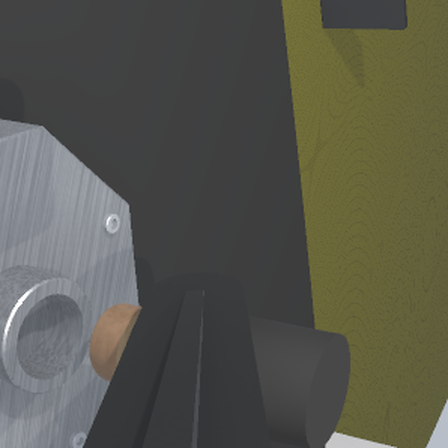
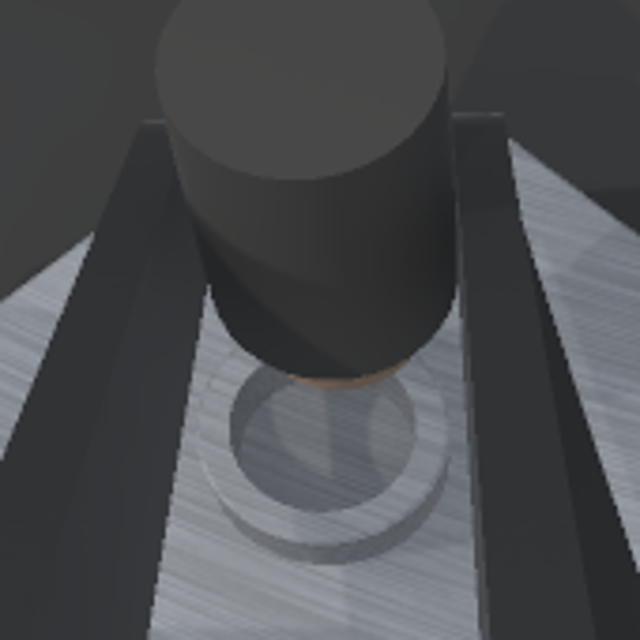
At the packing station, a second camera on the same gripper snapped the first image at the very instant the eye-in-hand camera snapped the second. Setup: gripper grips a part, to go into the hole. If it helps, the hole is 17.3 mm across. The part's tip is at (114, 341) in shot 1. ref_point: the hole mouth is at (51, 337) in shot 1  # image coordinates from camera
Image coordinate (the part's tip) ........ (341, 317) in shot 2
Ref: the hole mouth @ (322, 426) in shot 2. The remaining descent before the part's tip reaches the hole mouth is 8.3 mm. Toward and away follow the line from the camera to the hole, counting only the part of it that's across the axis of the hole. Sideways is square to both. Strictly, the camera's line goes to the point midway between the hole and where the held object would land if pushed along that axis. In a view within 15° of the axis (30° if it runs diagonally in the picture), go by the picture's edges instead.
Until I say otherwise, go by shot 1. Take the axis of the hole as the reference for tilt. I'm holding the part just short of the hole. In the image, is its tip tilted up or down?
Down
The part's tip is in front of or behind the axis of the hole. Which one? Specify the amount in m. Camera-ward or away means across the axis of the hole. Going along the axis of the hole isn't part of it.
behind, 0.008 m
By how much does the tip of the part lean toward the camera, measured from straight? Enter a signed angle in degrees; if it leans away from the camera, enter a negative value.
2°
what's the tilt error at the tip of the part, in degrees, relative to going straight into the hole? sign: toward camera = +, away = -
+2°
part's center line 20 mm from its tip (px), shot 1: (206, 365)
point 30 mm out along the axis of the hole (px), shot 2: (301, 313)
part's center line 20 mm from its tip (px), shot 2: (324, 215)
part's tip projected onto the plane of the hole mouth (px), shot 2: (345, 347)
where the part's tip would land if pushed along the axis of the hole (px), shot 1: (82, 329)
